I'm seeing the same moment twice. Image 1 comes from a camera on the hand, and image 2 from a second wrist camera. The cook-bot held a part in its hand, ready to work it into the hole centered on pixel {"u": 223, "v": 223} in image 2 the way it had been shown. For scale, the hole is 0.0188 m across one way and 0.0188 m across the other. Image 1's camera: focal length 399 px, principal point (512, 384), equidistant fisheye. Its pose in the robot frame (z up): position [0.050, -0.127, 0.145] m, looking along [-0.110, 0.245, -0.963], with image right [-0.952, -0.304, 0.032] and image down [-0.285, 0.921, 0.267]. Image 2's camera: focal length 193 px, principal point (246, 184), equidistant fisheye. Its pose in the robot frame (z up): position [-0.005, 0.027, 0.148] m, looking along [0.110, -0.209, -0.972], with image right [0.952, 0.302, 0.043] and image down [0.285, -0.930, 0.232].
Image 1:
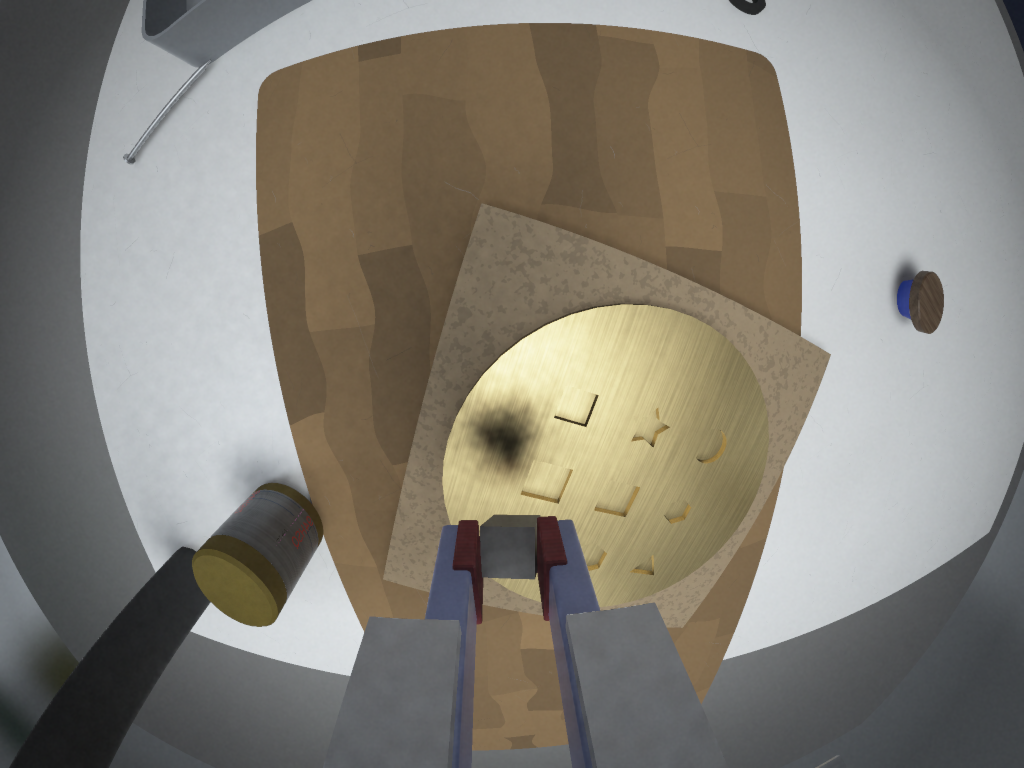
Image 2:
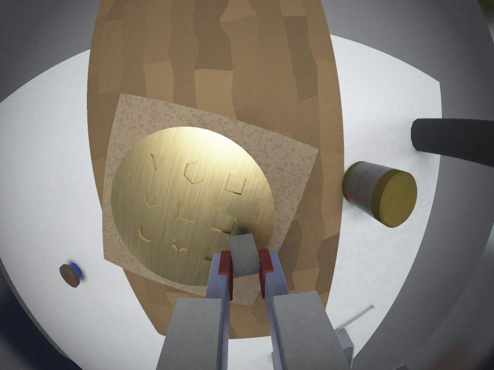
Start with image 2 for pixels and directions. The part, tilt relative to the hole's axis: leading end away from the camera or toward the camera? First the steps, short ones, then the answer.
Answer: Leading end at (239, 241)
20 mm back along its center line: (245, 265)
If it were straight, that would be at (240, 257)
The difference has a component of 9.7 px away from the camera
At about 1.21 px/mm, that's 9.7 / 1.21 = 8.0 mm
Its tail end leans asin(8.0 / 20) = 24° that way, so its leading end points toward the camera
=> toward

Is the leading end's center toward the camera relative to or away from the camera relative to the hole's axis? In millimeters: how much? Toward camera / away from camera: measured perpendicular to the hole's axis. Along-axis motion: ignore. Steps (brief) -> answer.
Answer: Image 2: leading end at (239, 241), hole at (223, 223)
Image 1: leading end at (517, 537), hole at (546, 482)
Let g be the gap along the axis, d the offset away from image 2's camera, and s the offset to the right in image 2
s ≈ 14.6 mm
In image 2 it looks 11.5 mm out along the axis: 0.43 g + 0.9 d - 0.09 s = 11.5
In image 1 it looks 17.8 mm out along the axis: 0.51 g - 0.82 d - 0.28 s = 17.8
Solving: g = 37.2 mm, d = -3.5 mm
=> toward, 3.5 mm

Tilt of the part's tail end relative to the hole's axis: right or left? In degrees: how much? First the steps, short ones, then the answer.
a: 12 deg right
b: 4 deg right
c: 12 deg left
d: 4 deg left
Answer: Leading end at (239, 241)
20 mm back along its center line: (245, 265)
If it were straight, that would be at (240, 257)
The difference has a component of 6.5 px right
At about 1.54 px/mm, that's 6.5 / 1.54 = 4.2 mm
Its tail end leans asin(4.2 / 20) = 12° that way, so its leading end points left
=> a

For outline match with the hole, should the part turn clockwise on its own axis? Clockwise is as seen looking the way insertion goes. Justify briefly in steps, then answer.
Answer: Across its leading end, its midline runs from (228, 243) to (251, 240)
Matched to the hole, that would run from (228, 241) to (250, 242)
So it's rolled about 20° counterclockwise
=> yes

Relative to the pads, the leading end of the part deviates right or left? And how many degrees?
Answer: left, 9 deg
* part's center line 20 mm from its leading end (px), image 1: (509, 550)
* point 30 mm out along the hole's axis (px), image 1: (555, 520)
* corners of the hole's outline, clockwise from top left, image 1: (533, 459), (573, 469), (558, 503), (520, 494)
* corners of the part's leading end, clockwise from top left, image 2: (227, 236), (251, 233), (251, 246), (228, 249)
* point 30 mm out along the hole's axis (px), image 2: (220, 239)
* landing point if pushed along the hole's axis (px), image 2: (239, 221)
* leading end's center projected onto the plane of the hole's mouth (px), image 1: (513, 487)
